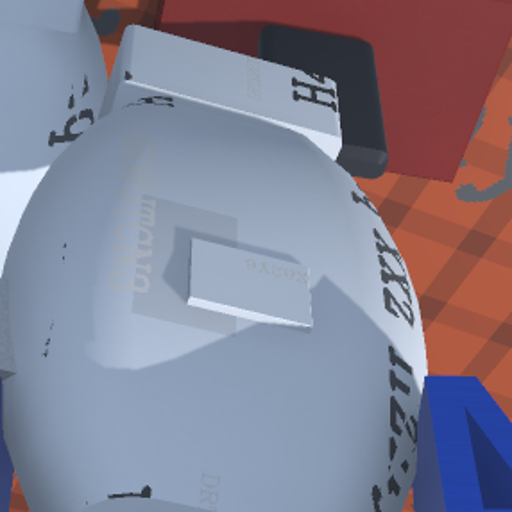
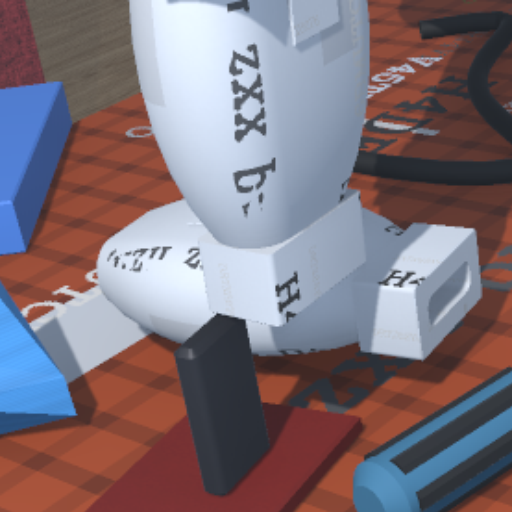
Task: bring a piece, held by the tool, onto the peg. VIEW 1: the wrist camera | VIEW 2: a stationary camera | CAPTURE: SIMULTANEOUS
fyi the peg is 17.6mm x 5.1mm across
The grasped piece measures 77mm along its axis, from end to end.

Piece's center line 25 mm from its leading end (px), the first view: x=214, y=216
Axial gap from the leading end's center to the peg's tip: 0.5 mm
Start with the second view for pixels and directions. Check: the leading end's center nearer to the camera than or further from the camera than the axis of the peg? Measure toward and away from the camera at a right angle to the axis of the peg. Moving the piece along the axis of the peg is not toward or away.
Further
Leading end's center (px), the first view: x=215, y=101
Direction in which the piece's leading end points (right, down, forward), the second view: [0.08, 0.84, 0.54]
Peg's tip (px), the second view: x=208, y=327
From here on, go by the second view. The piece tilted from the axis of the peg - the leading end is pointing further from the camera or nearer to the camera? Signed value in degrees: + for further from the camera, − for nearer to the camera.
1
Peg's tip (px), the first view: x=325, y=162
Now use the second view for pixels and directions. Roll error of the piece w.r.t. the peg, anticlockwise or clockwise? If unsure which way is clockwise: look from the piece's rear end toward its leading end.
Clockwise
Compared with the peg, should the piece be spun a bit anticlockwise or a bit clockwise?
anticlockwise
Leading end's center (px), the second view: x=290, y=285
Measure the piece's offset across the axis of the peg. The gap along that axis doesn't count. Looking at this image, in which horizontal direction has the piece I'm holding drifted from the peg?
To the right.
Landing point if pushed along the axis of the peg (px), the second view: x=290, y=288
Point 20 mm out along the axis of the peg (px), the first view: x=333, y=257
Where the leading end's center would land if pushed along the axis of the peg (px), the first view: x=215, y=99
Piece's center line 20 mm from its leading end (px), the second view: x=275, y=180
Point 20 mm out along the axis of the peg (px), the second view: x=185, y=219
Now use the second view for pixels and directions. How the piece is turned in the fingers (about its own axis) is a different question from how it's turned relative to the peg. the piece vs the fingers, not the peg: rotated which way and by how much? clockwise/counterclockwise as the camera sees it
clockwise, 17°
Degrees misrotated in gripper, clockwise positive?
+17°
